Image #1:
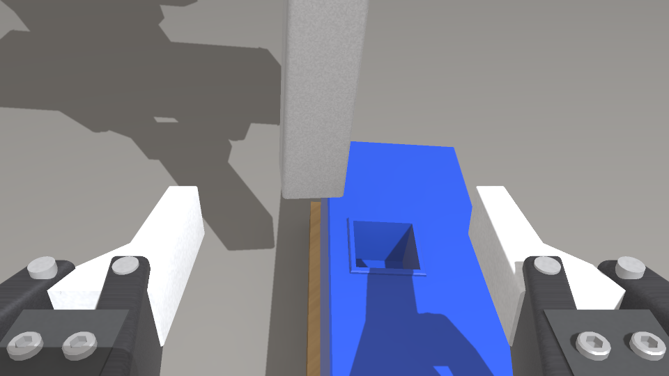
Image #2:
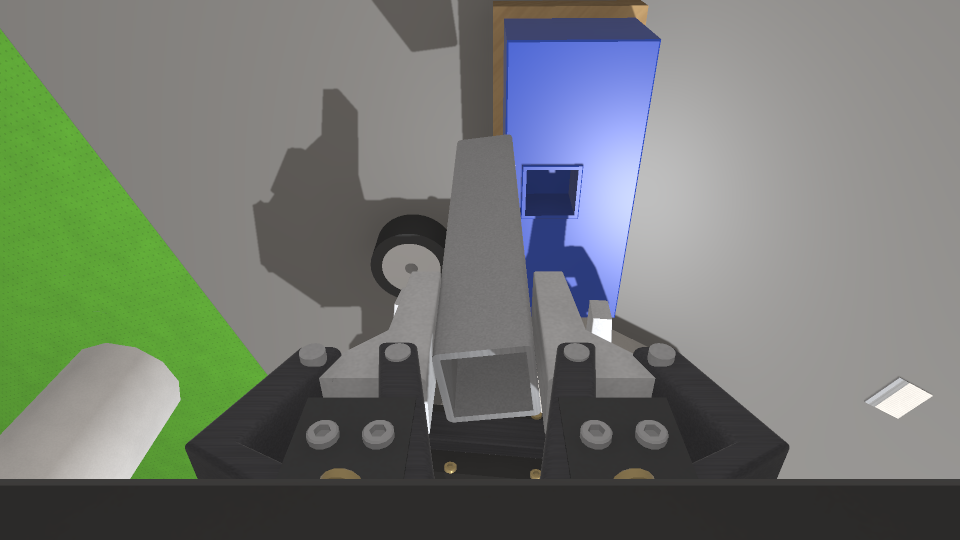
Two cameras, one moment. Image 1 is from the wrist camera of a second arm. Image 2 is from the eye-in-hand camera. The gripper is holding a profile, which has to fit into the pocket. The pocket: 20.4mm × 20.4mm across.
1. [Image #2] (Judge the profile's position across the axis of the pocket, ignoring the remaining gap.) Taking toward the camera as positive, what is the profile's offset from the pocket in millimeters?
21 mm
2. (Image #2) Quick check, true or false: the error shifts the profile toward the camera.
True
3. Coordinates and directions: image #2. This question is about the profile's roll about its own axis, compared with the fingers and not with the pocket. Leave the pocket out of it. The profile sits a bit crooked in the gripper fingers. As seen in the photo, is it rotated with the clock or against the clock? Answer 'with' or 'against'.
against
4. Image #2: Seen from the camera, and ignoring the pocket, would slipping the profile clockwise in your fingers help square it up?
Yes
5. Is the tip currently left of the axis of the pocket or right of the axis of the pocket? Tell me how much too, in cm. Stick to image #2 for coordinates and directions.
2.3 cm left
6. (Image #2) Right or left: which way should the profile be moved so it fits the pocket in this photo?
right
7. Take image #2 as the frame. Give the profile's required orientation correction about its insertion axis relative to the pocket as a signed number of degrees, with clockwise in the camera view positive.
7.0°
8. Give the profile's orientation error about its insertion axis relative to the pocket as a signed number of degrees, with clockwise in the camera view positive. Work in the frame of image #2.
-7.0°
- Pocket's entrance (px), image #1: [385, 244]
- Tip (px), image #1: [310, 178]
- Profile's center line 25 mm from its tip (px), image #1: [315, 116]
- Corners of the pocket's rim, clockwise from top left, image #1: [353, 220], [412, 223], [420, 269], [356, 267]
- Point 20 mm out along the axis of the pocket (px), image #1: [395, 199]
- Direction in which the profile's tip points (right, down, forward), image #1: [-0.09, 0.75, 0.65]
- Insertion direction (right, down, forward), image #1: [-0.09, 0.75, 0.65]
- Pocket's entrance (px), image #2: [551, 193]
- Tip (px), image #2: [487, 163]
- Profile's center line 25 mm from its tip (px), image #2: [487, 194]
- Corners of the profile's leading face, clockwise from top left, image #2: [456, 140], [511, 133], [517, 184], [464, 190]
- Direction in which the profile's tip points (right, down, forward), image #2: [0.00, -0.57, 0.82]
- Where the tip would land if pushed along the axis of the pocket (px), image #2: [487, 151]
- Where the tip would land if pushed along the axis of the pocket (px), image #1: [308, 202]
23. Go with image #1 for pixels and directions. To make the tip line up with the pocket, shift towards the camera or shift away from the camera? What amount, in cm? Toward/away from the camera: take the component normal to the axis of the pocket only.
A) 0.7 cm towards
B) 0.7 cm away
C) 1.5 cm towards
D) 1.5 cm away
C
